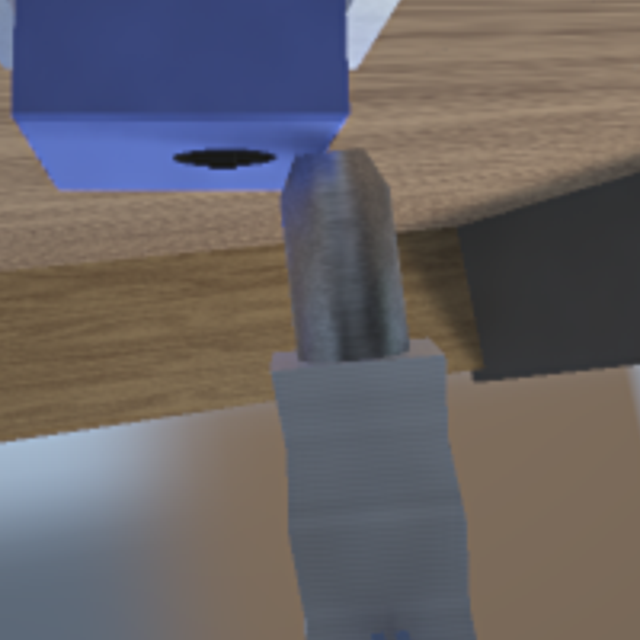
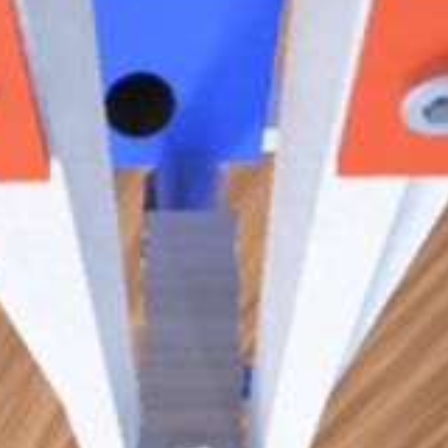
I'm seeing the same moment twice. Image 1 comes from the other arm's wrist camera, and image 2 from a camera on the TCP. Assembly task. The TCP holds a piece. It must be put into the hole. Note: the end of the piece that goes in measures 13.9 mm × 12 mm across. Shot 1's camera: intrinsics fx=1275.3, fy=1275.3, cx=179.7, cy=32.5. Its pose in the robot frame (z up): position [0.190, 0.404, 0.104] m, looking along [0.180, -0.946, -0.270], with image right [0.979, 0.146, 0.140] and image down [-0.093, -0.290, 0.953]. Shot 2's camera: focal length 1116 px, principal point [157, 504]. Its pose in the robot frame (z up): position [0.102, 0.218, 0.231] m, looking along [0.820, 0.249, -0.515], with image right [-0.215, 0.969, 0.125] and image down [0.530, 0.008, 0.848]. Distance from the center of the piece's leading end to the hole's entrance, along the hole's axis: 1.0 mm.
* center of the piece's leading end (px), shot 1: [329, 152]
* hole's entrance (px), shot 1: [224, 158]
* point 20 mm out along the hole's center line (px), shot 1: [226, 335]
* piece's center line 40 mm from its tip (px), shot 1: [374, 533]
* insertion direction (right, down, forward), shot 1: [0.00, -0.96, 0.27]
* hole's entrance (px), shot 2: [139, 105]
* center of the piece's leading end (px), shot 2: [190, 166]
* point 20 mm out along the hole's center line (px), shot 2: [154, 175]
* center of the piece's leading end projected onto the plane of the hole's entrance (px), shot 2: [189, 162]
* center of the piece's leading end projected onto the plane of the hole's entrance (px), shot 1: [329, 143]
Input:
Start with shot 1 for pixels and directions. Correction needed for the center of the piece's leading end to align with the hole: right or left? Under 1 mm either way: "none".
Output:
left
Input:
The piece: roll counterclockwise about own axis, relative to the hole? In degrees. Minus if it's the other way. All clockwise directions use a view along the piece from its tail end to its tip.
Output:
5
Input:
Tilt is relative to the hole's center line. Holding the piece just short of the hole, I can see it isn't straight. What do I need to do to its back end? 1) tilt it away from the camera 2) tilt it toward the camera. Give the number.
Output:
2
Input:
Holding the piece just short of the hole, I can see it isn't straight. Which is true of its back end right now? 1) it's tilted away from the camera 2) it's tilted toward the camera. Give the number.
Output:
1
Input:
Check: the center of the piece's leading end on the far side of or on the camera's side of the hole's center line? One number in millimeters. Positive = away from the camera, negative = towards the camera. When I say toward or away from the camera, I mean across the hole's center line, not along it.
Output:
-8
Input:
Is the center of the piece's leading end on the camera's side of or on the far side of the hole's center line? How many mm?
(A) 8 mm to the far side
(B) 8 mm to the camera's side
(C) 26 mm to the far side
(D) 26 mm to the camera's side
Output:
B
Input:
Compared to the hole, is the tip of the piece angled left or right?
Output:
Left.
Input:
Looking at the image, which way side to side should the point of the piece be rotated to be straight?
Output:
Right
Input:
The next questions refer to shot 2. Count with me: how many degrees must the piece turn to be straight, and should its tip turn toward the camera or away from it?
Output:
4 degrees, away from the camera.
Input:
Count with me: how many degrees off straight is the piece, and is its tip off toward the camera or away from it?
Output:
4 degrees, toward the camera.
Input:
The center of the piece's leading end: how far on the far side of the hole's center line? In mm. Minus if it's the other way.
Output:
13
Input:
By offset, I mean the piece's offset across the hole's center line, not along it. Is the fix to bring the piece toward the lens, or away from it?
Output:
Toward the lens, 13 mm.
